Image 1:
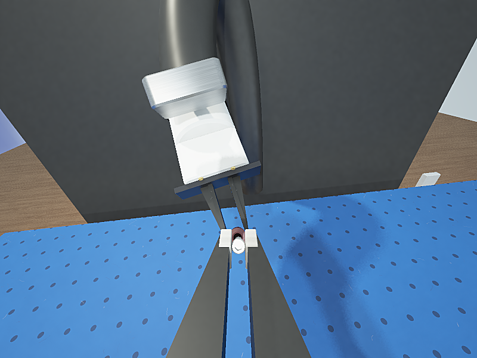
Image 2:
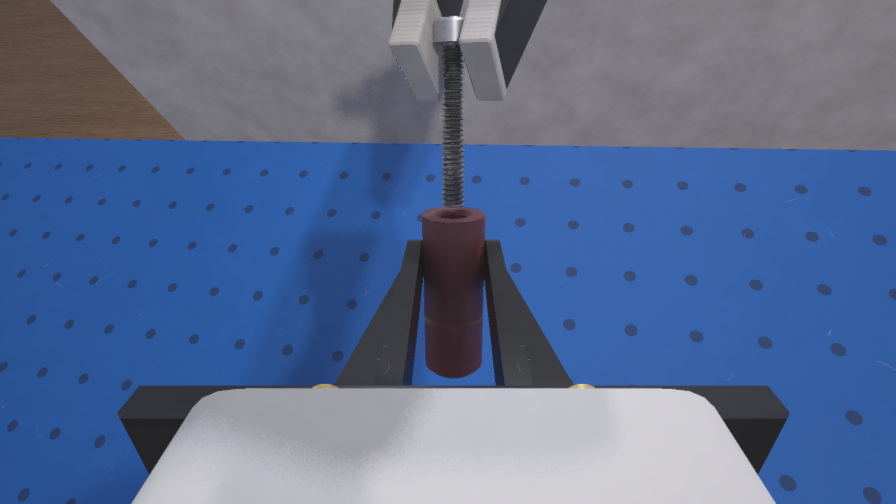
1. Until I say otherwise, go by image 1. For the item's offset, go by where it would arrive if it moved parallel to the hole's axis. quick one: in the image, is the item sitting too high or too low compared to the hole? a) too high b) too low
b
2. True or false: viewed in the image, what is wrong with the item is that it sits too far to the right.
True
